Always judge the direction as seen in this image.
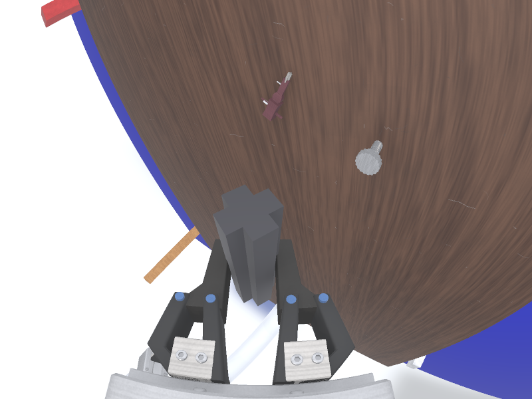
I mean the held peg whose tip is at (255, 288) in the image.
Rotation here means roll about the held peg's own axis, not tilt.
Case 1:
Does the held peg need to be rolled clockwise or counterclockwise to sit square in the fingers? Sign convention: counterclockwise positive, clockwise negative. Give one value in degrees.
-32
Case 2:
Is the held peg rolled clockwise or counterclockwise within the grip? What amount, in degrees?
32° counterclockwise
